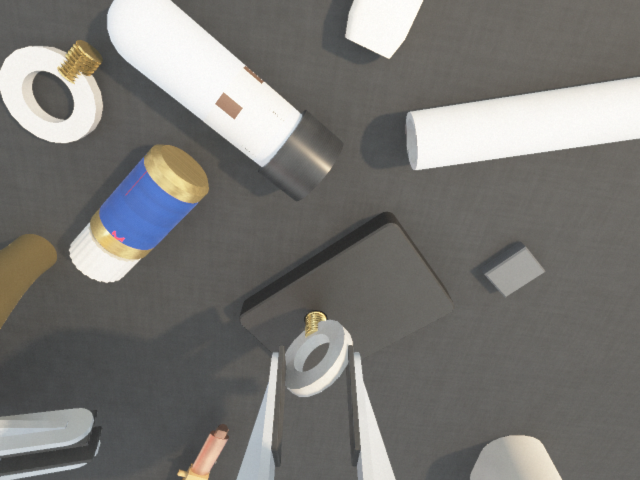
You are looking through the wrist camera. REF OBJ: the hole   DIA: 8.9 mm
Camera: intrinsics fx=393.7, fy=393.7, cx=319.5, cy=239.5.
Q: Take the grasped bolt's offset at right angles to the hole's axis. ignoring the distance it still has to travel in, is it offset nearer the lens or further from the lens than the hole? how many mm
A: nearer the lens, 2 mm
